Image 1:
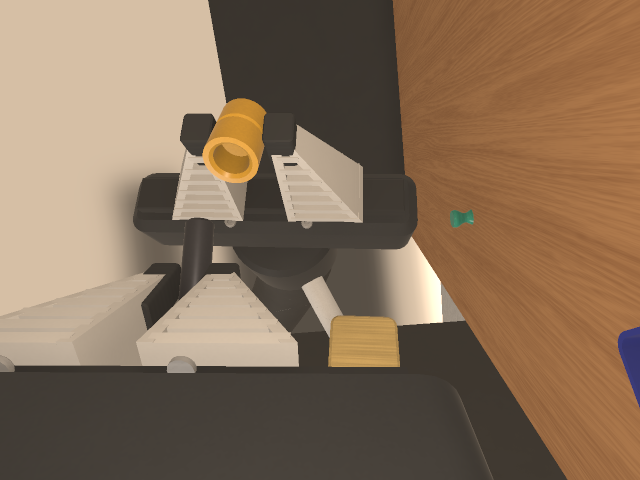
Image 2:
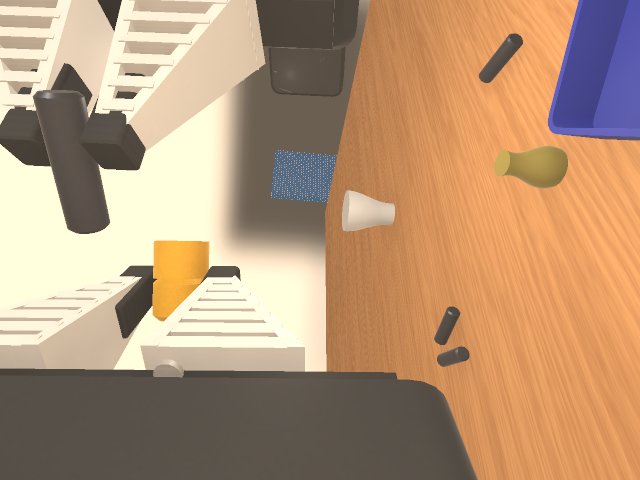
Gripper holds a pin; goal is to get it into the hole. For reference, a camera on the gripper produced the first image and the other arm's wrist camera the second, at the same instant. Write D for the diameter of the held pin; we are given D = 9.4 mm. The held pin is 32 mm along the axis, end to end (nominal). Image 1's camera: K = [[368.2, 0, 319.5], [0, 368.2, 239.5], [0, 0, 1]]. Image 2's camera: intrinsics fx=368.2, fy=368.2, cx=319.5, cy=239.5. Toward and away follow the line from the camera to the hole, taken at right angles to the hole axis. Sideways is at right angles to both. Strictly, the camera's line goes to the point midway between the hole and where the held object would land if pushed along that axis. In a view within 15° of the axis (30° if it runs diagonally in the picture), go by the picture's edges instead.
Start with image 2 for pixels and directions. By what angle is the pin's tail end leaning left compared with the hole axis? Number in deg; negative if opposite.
+9
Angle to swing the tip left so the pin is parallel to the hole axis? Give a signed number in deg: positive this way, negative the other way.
+9
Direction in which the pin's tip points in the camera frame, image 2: [-0.05, 0.90, 0.43]
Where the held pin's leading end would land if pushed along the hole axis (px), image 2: [89, 238]
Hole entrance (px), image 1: [230, 161]
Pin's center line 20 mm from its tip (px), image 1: [195, 279]
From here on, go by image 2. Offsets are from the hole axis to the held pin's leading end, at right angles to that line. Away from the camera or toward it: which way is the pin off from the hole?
toward
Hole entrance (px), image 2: [182, 241]
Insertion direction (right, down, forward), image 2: [-0.01, 1.00, -0.03]
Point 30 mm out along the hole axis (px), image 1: [202, 235]
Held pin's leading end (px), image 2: [90, 228]
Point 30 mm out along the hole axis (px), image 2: [183, 146]
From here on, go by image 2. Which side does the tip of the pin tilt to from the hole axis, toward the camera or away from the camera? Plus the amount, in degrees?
Away, 26 degrees
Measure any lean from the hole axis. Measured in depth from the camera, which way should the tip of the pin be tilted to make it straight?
Toward the camera
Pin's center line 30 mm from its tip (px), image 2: [60, 102]
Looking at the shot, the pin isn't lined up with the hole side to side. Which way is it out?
Left
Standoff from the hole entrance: 0.0028 m
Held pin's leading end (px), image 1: [200, 221]
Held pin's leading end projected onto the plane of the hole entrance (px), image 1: [202, 215]
